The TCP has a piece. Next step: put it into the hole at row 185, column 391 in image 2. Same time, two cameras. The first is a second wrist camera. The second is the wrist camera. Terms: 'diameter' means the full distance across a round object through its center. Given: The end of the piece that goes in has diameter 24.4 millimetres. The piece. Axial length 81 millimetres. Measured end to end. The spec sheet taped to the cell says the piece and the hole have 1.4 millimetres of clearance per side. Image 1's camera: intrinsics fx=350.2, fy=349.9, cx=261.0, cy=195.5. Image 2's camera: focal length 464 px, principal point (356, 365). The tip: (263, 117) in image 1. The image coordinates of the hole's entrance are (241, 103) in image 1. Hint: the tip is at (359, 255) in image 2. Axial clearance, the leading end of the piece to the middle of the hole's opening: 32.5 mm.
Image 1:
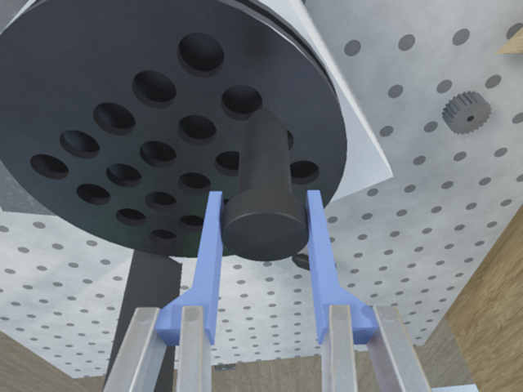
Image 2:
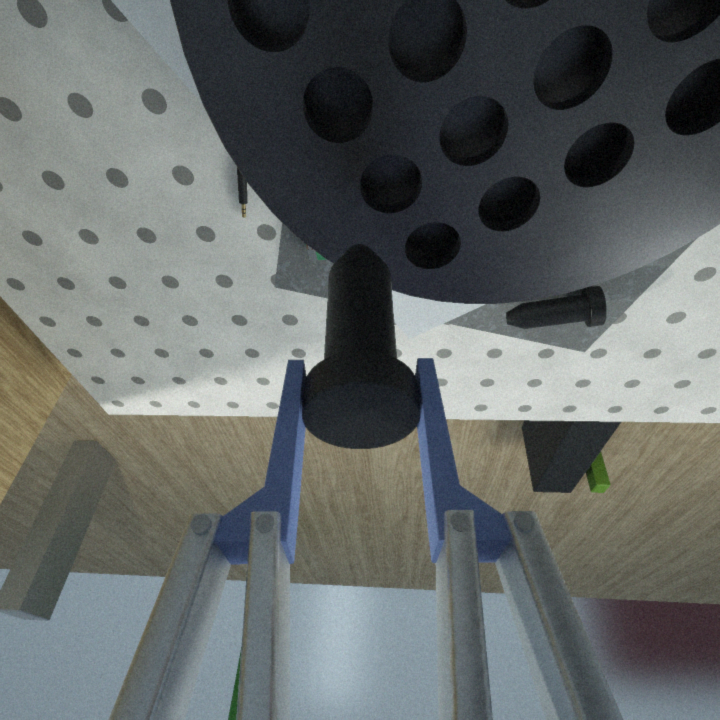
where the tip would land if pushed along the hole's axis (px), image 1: (263, 84)
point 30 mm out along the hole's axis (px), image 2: (394, 223)
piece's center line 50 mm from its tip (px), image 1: (264, 183)
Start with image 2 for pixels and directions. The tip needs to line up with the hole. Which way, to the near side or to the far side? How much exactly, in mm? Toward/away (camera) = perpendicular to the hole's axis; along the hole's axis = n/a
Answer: near side, 12 mm
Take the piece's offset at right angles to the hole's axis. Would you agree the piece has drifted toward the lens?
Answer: No
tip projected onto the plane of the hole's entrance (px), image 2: (359, 212)
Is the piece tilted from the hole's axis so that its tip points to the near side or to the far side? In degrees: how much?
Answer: 0 degrees
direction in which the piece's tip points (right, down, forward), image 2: [0.00, -0.76, 0.65]
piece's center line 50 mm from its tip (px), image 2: (360, 343)
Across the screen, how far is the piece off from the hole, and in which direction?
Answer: 15 mm to the left
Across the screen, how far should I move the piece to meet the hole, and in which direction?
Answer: 15 mm to the right
